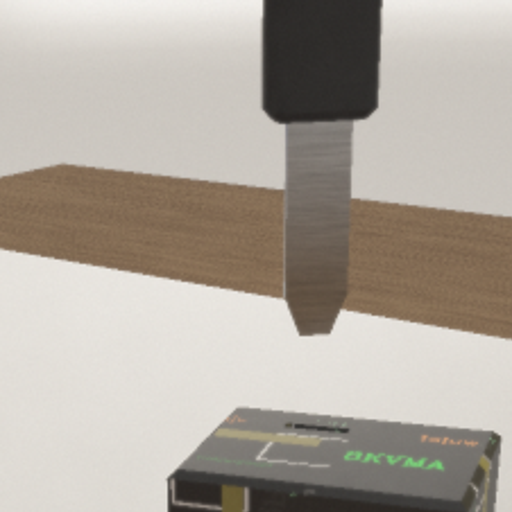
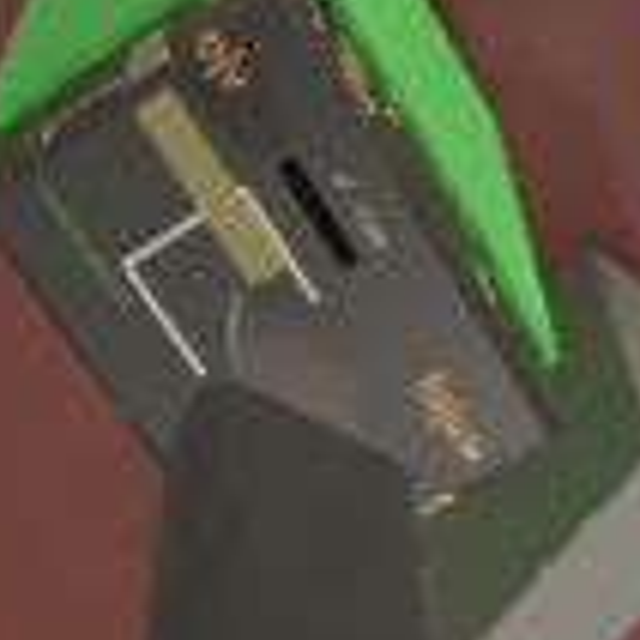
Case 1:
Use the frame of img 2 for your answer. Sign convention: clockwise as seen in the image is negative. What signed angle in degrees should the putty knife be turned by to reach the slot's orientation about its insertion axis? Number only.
-28

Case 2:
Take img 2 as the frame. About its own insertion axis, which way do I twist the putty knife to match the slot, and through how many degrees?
Clockwise, through 28 degrees.

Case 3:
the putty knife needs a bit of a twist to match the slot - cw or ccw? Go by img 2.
cw

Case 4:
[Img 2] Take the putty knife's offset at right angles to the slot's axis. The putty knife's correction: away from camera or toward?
Toward the camera.

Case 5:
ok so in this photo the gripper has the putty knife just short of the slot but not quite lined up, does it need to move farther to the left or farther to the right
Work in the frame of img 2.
farther to the right

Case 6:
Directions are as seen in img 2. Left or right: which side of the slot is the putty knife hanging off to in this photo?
left
